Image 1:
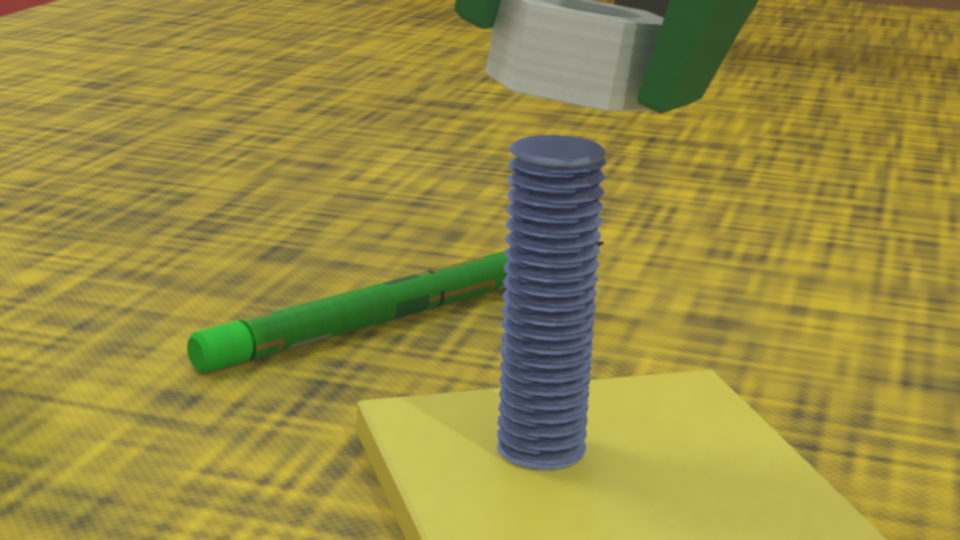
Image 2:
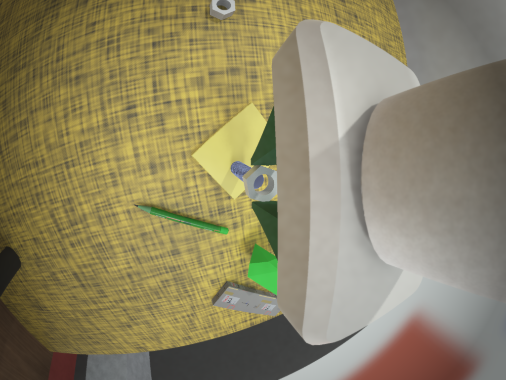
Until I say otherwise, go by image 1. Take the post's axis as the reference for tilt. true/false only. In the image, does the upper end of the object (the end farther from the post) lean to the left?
false

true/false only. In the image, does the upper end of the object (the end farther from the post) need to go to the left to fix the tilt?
true

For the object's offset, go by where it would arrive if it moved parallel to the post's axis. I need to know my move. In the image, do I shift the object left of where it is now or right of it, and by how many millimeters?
Left of it, 2.0 mm

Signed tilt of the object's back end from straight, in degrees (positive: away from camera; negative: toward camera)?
+5°
